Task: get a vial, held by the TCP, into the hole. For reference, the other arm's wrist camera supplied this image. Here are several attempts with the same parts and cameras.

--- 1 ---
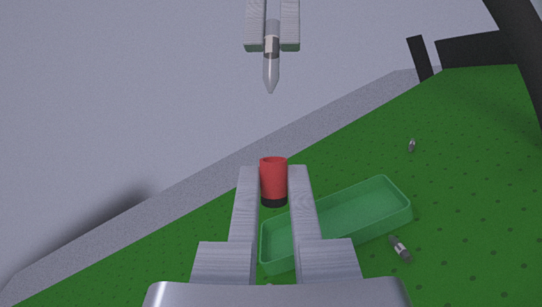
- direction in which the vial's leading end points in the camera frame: [-0.03, 0.99, -0.10]

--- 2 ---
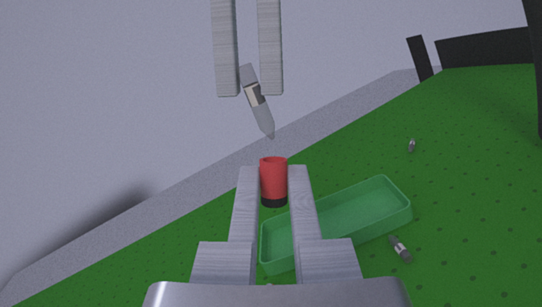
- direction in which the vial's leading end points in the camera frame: [0.35, 0.85, 0.39]

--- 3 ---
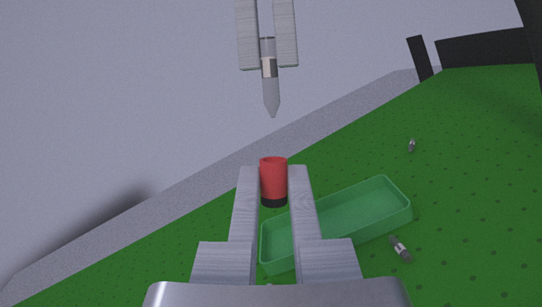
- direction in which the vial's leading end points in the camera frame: [0.08, 0.97, 0.23]

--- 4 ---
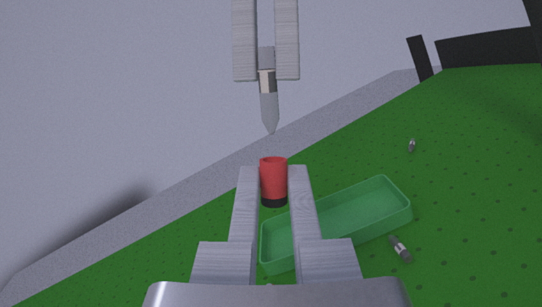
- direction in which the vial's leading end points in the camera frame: [0.08, 0.93, 0.36]

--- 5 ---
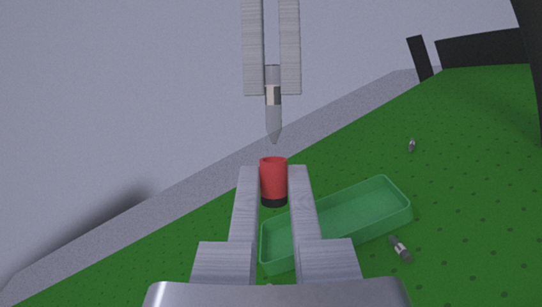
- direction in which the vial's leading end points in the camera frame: [0.03, 0.97, 0.22]

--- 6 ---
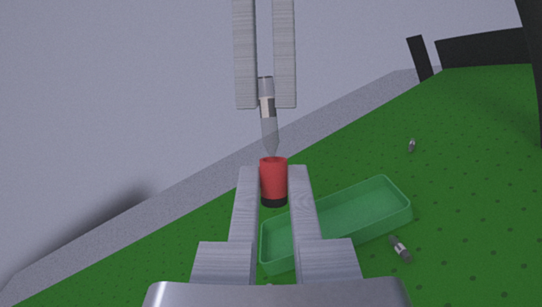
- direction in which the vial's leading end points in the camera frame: [0.09, 0.99, 0.13]
